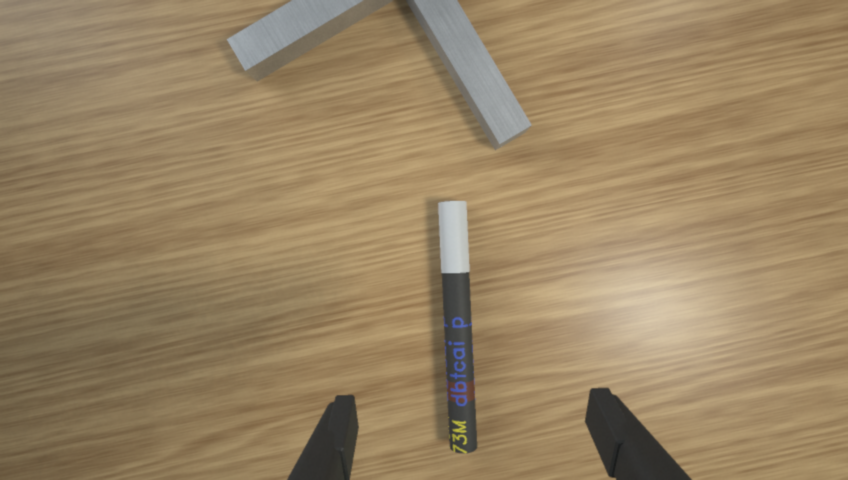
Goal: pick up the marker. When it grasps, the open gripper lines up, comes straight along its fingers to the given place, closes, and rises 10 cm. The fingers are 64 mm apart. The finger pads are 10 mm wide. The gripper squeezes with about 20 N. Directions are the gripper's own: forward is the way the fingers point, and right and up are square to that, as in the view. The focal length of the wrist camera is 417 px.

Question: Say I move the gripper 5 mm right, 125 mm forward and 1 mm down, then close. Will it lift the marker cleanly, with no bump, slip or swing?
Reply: No.
